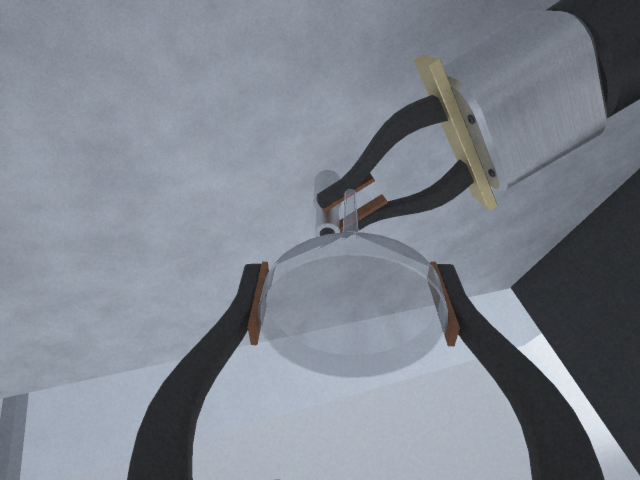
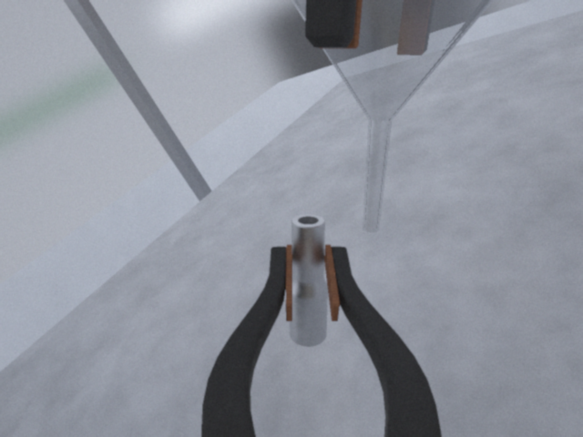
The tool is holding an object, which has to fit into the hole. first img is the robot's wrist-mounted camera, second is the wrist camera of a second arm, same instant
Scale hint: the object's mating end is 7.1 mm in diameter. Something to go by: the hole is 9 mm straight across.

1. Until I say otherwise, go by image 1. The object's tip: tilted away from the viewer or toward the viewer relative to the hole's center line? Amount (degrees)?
toward, 0.2°
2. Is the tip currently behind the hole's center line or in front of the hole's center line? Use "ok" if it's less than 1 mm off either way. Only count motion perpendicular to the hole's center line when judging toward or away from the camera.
in front
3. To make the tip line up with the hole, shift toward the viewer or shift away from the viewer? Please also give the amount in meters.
away, 0.0303 m
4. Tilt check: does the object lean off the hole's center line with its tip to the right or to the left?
right
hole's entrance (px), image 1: (327, 233)
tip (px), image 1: (350, 193)
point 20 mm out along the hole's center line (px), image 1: (327, 256)
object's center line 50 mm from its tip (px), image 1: (350, 257)
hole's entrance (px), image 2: (308, 220)
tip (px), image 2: (370, 229)
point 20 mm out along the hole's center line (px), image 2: (308, 174)
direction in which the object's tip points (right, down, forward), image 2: [0.00, 0.93, 0.36]
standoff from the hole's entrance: 0.0072 m
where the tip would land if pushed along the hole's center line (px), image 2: (369, 247)
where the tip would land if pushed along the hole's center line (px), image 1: (349, 186)
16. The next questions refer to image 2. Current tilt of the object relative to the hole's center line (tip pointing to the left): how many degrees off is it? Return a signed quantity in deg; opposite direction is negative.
0.6
